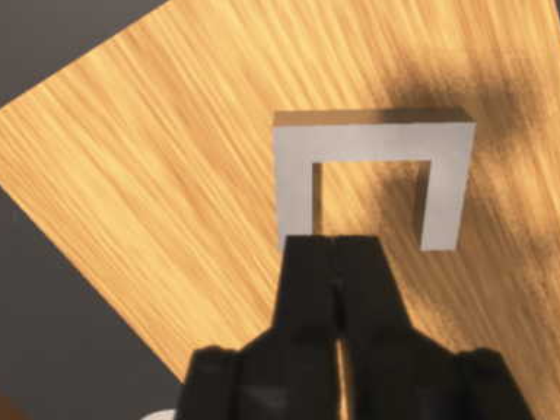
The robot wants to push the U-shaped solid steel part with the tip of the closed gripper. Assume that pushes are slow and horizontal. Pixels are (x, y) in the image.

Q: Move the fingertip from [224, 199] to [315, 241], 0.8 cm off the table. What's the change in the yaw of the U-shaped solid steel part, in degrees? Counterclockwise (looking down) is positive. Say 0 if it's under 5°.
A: 24
